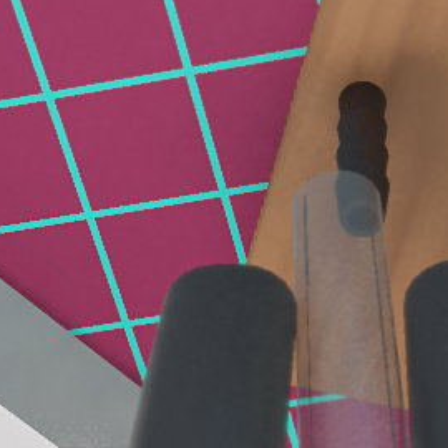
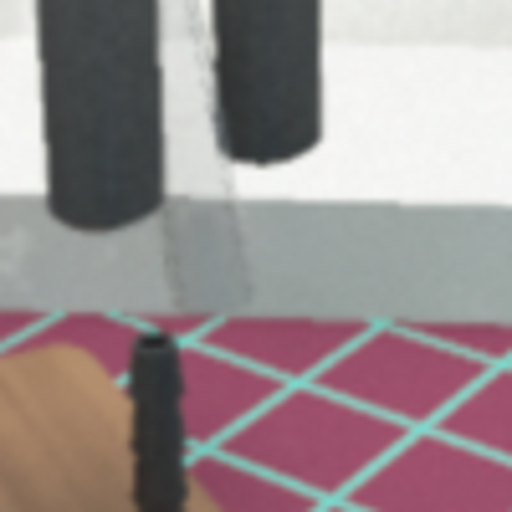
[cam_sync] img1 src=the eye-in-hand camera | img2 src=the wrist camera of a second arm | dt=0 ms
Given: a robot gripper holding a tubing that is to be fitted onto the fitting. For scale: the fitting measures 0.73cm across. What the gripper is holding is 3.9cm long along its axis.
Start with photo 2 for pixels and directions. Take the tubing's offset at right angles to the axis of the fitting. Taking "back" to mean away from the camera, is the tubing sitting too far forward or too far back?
too far forward
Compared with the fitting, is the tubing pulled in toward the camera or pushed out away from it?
Pulled in
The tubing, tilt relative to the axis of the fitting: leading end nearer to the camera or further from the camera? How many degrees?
nearer, 5 deg
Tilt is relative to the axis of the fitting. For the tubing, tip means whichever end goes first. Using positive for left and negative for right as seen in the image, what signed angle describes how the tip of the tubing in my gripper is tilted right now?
-9°
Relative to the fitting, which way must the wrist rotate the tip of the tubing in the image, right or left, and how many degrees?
Left, 9 degrees
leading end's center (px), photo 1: [336, 201]
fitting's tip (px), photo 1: [362, 218]
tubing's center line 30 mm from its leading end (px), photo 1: [352, 433]
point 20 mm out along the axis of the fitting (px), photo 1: [362, 328]
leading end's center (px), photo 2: [215, 297]
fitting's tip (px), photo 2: [154, 342]
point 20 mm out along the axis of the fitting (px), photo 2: [147, 192]
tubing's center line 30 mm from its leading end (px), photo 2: [165, 57]
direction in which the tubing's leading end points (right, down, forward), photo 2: [0.17, 0.95, 0.27]
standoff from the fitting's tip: 8 mm
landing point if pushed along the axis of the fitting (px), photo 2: [216, 357]
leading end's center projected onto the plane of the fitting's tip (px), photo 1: [337, 162]
